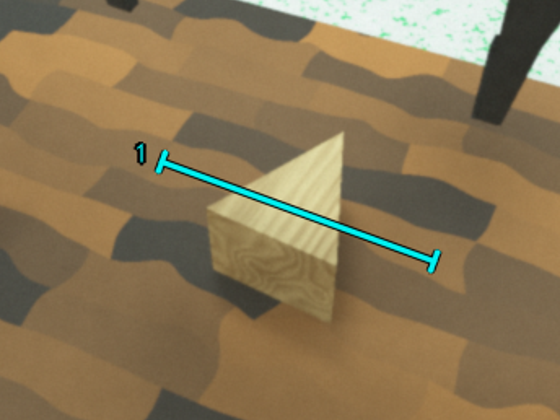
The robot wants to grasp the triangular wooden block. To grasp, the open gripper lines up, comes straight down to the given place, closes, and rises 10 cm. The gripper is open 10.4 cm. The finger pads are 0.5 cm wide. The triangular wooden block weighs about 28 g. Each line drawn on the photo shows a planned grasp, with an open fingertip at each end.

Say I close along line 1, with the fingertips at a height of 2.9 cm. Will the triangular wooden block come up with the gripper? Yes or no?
Yes
